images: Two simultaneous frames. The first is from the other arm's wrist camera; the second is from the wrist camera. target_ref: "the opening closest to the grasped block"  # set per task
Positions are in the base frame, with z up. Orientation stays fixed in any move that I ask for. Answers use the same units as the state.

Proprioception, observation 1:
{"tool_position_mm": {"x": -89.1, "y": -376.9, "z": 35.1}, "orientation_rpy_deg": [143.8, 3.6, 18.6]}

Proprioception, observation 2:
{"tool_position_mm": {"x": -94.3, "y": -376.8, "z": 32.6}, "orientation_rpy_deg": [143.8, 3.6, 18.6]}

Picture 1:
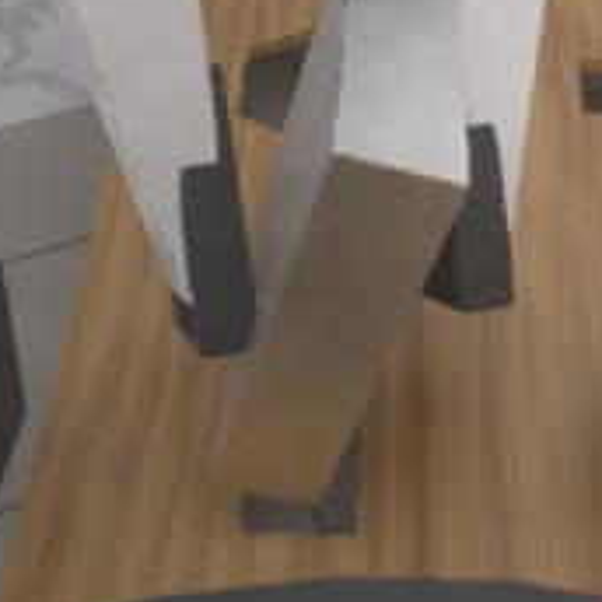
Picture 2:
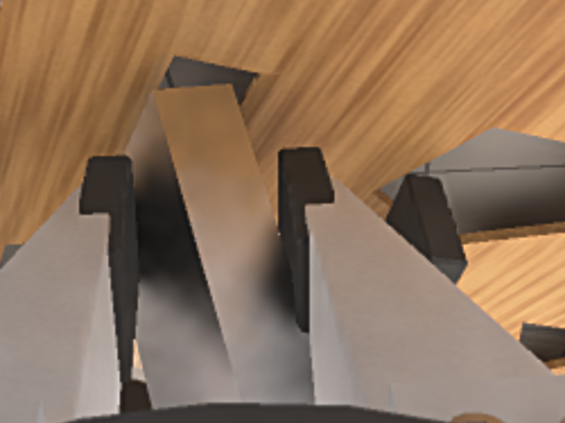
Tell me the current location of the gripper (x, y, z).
{"x": -94.3, "y": -376.8, "z": 32.6}

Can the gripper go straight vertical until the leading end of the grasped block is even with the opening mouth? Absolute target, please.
{"x": -94.3, "y": -376.8, "z": 29.4}

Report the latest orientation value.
[143.8, 3.6, 18.6]
